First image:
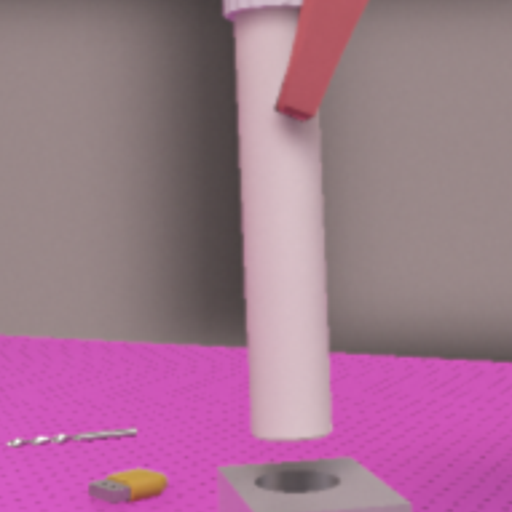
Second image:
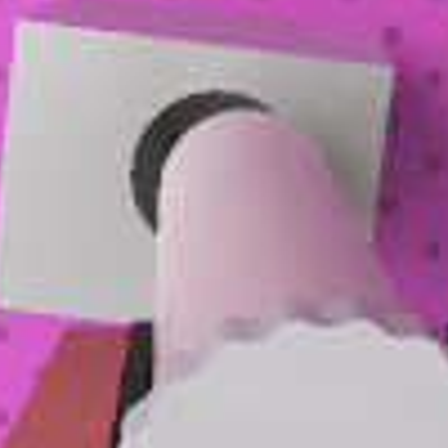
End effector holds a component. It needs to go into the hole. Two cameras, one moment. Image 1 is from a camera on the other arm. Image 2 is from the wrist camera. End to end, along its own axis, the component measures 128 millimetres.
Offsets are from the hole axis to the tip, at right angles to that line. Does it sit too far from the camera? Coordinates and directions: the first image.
Yes.
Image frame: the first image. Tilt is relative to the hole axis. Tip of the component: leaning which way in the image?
Right
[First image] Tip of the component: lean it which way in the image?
Left
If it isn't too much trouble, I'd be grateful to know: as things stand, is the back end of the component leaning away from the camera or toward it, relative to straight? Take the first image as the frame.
Away
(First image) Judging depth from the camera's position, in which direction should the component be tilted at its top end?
Toward the camera's position
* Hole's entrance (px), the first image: (297, 481)
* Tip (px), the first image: (291, 435)
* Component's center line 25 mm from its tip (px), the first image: (288, 349)
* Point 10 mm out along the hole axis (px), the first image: (296, 446)
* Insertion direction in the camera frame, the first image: [0.01, 1.00, 0.06]
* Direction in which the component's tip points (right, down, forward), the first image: [0.04, 1.00, 0.00]
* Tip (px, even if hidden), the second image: (245, 192)
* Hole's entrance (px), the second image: (217, 175)
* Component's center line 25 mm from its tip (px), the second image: (253, 227)
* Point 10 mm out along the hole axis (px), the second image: (214, 188)
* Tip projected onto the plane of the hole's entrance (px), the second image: (247, 177)
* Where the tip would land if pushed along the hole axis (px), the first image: (292, 477)
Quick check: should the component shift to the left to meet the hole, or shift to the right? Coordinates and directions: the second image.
It should shift to the left.
